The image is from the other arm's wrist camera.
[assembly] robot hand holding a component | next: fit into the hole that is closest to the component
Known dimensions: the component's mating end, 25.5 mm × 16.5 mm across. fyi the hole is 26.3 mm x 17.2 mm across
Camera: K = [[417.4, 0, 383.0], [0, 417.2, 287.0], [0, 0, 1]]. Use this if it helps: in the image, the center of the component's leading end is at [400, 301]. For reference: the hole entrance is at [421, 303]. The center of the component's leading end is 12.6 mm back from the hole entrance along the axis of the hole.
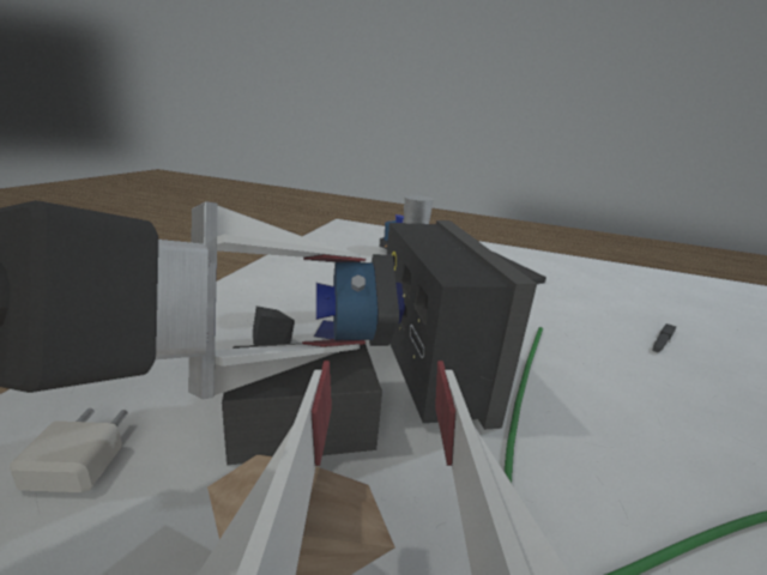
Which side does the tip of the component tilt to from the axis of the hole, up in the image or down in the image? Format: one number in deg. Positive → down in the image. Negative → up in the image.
+1

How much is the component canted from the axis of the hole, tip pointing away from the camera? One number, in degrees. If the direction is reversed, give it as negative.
-2

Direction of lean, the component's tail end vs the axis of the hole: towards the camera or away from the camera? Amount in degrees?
away, 2 degrees

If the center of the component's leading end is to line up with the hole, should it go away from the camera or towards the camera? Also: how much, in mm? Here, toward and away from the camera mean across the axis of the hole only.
Unclear from this view: somewhere between 11 mm towards and 0 mm. I'd look again from closer, or from another side.

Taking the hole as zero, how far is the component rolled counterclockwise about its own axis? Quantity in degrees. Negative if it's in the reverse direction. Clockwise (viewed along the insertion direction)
-36

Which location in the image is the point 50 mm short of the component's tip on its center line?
[320, 300]

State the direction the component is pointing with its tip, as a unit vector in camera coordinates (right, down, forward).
[0.98, 0.01, 0.18]

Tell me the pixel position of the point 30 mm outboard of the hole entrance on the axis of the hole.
[374, 303]

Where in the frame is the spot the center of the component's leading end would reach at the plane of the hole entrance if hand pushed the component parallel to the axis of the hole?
[419, 300]

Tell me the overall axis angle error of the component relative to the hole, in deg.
2 degrees
